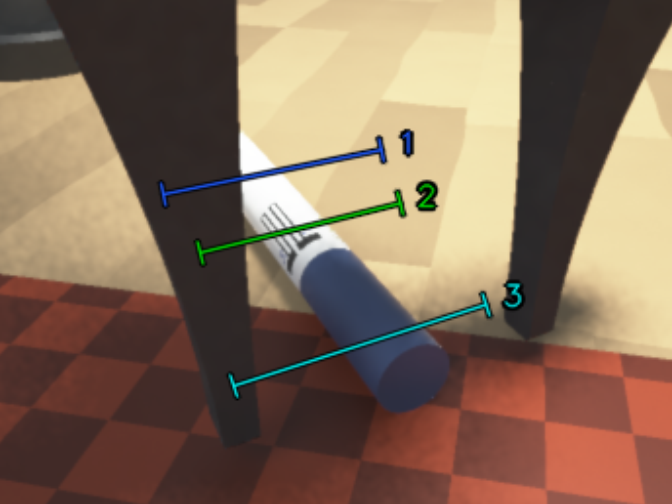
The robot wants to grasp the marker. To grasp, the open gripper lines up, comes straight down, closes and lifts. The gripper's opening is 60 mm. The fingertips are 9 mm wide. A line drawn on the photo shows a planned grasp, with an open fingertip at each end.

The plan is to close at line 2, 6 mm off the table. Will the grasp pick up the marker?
Yes.
